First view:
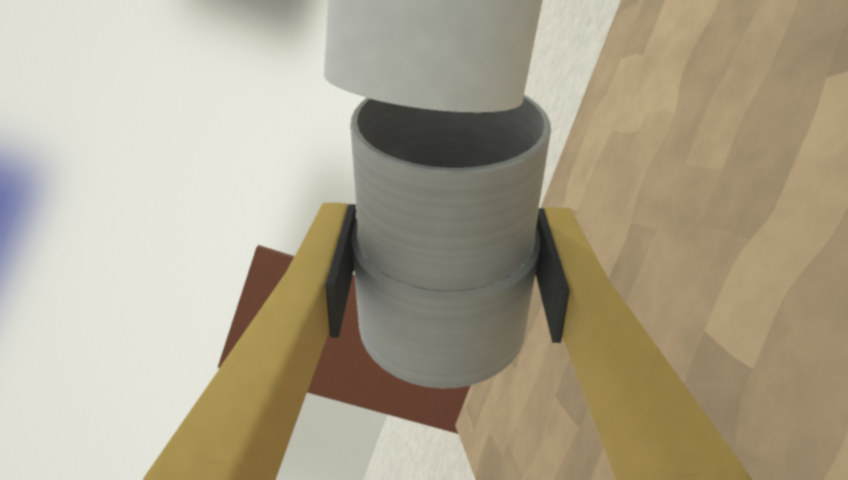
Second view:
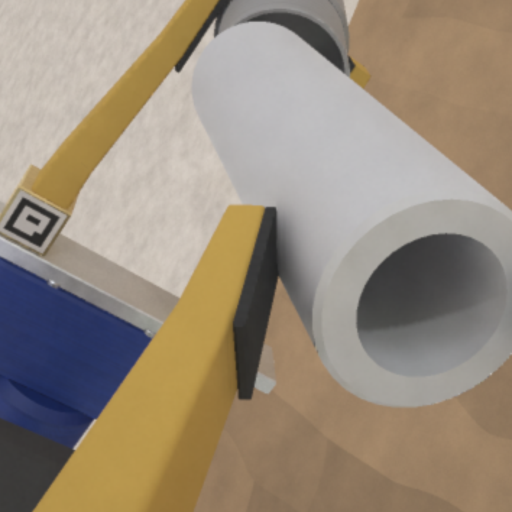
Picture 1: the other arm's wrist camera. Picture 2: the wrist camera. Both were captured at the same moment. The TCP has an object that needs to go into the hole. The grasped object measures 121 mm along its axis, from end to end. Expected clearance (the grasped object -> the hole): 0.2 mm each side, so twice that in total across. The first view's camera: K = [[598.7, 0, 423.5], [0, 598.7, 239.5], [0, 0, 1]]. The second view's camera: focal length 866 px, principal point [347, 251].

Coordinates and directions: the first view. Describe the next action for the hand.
Swing the object's rear end 6.4 deg left and 13.8 deg to the near side, pivoting on its leading end. Shift the object 5 mm right and 4 mm to the far side. Then slide it straight in.
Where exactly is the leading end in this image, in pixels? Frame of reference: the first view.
[424, 85]
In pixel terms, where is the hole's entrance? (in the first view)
[450, 117]
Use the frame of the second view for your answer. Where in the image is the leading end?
[257, 87]
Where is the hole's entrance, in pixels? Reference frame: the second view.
[281, 75]
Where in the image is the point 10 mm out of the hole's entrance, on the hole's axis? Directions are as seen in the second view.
[281, 89]
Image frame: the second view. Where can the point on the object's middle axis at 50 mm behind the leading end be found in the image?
[304, 147]
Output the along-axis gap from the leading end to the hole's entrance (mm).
8 mm
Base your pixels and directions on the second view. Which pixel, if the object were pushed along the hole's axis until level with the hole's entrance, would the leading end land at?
[258, 76]
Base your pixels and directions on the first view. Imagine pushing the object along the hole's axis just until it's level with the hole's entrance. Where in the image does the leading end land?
[423, 127]
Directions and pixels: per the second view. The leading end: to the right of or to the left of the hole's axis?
Left
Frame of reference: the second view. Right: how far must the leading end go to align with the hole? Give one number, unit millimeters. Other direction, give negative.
6
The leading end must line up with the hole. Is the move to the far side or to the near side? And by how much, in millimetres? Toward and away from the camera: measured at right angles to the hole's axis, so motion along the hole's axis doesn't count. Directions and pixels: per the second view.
Near side, 1 mm
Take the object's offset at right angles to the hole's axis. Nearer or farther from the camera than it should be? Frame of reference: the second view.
farther
